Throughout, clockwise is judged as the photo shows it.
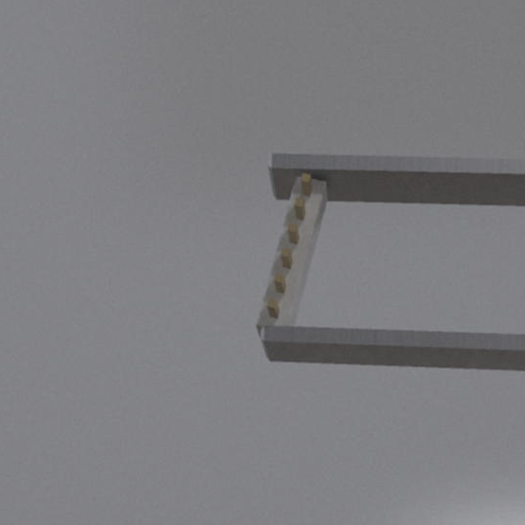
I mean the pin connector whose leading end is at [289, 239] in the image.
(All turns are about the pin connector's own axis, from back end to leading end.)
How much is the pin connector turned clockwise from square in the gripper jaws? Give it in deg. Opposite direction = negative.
12
